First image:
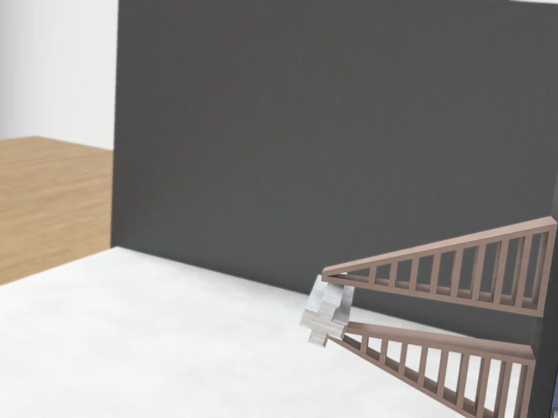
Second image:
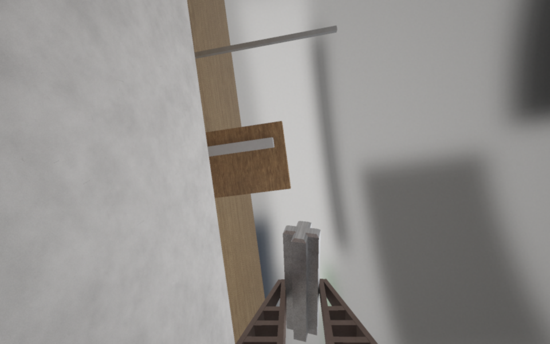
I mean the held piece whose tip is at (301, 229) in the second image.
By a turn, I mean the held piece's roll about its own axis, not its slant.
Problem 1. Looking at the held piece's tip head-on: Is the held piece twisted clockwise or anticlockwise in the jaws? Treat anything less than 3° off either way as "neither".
Clockwise
